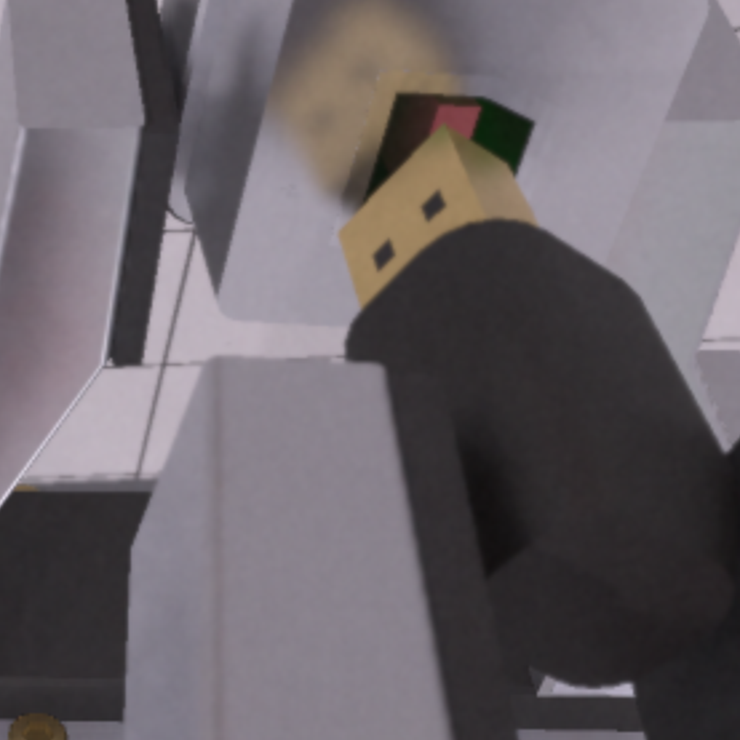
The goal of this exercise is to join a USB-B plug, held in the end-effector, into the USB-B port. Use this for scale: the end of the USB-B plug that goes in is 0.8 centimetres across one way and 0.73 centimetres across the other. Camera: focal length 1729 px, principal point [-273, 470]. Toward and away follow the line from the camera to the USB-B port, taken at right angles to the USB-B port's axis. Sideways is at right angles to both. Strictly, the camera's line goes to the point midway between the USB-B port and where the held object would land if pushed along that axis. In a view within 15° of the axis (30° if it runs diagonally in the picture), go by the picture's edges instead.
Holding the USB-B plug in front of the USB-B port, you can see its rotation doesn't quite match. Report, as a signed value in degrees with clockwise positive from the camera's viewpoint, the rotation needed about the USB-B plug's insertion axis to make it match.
-28 degrees
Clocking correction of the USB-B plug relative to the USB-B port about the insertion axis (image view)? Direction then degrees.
CCW 28 deg
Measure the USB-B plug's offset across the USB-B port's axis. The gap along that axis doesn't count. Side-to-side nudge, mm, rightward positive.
1.3 mm
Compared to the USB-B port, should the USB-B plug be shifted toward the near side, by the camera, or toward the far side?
Toward the near side, 1.0 mm.
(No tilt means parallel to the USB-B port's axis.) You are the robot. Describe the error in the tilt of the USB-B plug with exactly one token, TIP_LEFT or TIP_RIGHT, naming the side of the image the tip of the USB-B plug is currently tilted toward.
TIP_RIGHT
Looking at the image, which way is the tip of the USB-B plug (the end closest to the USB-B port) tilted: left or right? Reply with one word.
right
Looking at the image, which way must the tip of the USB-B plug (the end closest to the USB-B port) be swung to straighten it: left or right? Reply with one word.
left
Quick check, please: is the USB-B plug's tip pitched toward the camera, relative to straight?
No
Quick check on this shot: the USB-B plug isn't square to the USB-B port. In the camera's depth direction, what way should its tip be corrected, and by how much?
Toward the camera, 2°
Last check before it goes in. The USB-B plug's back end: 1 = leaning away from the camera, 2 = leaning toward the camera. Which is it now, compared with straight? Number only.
2
